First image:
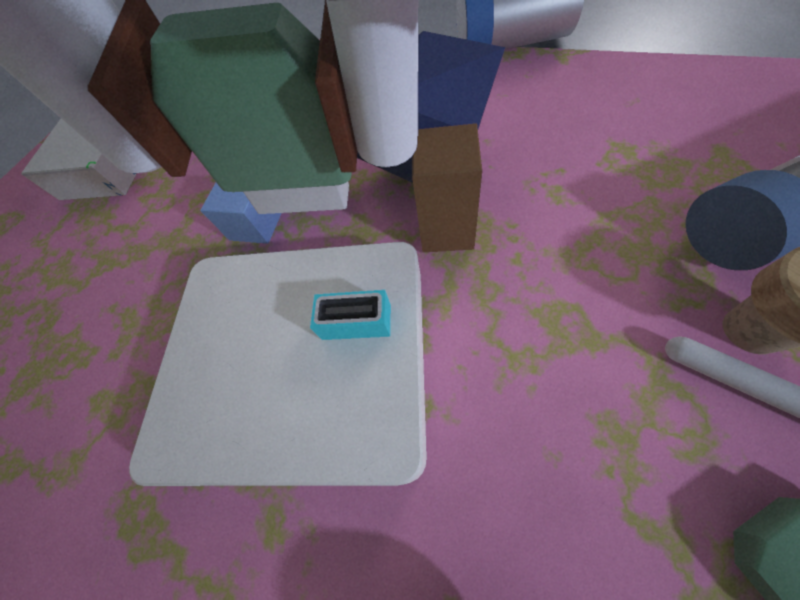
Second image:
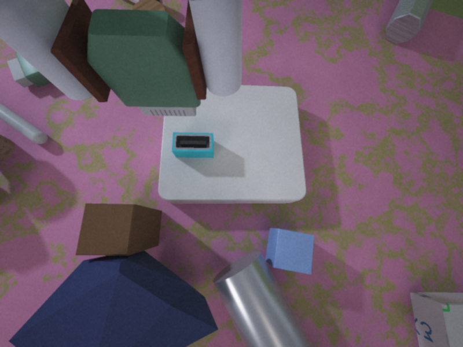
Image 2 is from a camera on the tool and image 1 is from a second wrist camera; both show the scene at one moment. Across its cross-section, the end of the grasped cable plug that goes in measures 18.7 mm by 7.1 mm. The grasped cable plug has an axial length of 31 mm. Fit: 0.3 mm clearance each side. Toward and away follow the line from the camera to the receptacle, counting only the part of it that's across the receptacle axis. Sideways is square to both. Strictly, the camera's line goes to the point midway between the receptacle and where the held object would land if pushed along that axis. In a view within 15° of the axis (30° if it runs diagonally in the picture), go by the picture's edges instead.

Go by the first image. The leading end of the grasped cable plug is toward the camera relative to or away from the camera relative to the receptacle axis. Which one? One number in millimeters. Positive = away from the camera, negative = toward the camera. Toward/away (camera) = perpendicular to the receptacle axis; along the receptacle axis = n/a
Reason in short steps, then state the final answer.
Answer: The first image: leading end at [304, 199], receptacle at [347, 308]
The second image: leading end at [170, 107], receptacle at [192, 141]
Let g be the gap along the axis, d the offset away from the first image's camera, and s the offset to the right in the first image
s ≈ 4.5 mm
In the first image it looks 24.1 mm out along the axis: 0.51 g + 0.86 d - 0.04 s = 24.1
In the second image it looks 13.9 mm out along the axis: 0.43 g - 0.89 d - 0.18 s = 13.9
Solving: g = 41.6 mm, d = 3.6 mm
=> 3.6
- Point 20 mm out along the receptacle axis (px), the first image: [326, 275]
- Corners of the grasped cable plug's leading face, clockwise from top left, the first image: [264, 189], [349, 184], [346, 209], [257, 215]
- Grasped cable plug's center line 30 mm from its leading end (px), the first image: [221, 30]
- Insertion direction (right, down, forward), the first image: [0.13, 0.43, 0.89]
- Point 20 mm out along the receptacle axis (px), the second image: [187, 124]
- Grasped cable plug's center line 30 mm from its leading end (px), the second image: [130, 26]
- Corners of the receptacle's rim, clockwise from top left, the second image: [176, 135], [209, 136], [209, 148], [175, 147]
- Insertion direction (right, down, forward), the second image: [-0.07, 0.24, 0.97]
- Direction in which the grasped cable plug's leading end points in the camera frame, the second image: [-0.03, 0.23, 0.97]
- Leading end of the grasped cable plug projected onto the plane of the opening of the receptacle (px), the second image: [188, 150]
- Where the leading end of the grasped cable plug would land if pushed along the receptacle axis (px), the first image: [355, 293]
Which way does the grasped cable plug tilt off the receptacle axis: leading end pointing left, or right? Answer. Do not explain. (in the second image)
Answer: Right
